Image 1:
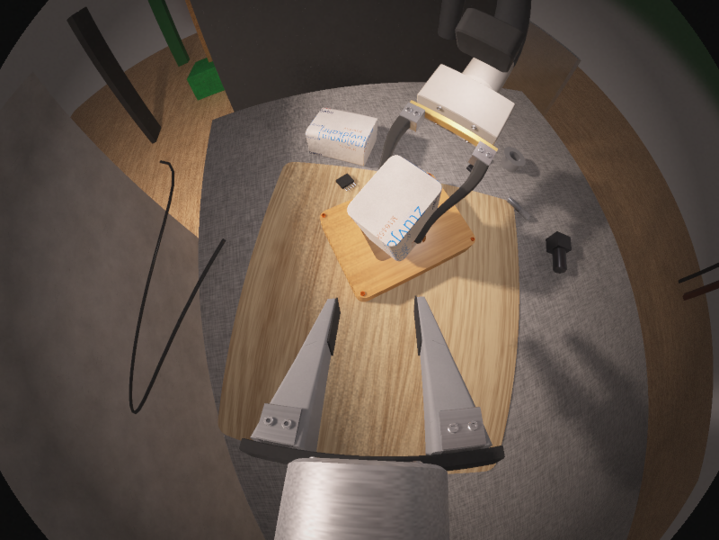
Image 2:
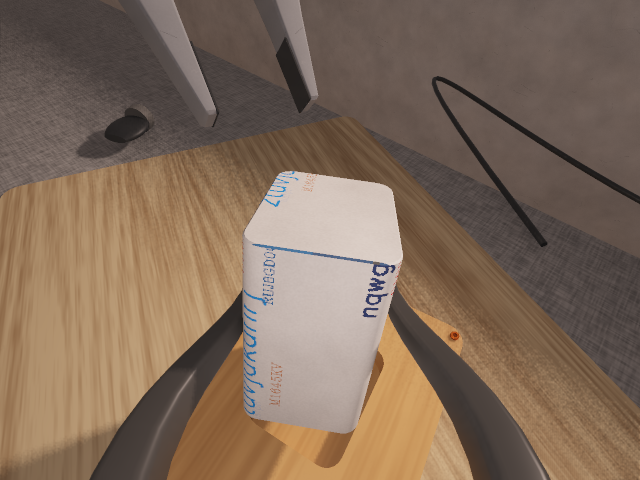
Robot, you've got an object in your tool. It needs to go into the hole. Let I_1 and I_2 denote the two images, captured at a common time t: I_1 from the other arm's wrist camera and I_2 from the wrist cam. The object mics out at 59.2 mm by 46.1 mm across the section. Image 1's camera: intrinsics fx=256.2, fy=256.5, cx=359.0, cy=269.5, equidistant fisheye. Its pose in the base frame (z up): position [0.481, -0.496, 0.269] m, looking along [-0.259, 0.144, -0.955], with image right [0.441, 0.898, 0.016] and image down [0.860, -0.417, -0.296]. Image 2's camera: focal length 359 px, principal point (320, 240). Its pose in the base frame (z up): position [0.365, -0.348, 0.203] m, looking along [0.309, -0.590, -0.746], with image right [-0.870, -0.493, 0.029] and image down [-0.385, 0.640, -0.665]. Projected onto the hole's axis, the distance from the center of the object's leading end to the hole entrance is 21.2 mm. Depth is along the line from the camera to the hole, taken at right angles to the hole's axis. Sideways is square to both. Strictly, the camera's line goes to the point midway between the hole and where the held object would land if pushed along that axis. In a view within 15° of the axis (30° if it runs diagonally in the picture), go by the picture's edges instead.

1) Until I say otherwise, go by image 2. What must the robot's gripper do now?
Tilt the object's top 4° left and 17° closer to the camera, pivoting on its bottom. Twist it 22° clockwise, as seen from its top. Move the object 5.7 mm right. Then guide it straight in.
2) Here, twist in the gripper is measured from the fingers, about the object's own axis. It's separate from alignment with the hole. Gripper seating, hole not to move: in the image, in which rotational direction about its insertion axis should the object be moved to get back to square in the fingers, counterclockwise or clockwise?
Counterclockwise
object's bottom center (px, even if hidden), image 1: (401, 226)
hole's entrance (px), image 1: (393, 232)
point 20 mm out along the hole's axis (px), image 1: (396, 223)
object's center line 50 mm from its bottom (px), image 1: (397, 210)
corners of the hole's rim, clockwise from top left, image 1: (358, 225), (406, 204), (428, 240), (378, 263)
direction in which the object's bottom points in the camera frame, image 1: [0.21, 0.09, 0.97]
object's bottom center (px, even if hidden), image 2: (308, 364)
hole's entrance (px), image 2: (319, 383)
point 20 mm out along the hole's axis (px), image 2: (321, 367)
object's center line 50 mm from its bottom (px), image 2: (320, 276)
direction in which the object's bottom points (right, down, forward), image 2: [-0.11, 0.85, 0.51]
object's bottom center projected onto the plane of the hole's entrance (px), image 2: (308, 382)
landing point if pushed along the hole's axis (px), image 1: (397, 235)
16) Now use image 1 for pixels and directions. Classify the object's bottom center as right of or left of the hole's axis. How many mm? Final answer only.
right, 5.3 mm
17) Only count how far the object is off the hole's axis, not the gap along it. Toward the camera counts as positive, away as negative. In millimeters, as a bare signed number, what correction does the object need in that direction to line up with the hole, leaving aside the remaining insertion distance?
-2.1
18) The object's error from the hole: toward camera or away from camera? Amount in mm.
Toward camera, 2.1 mm.
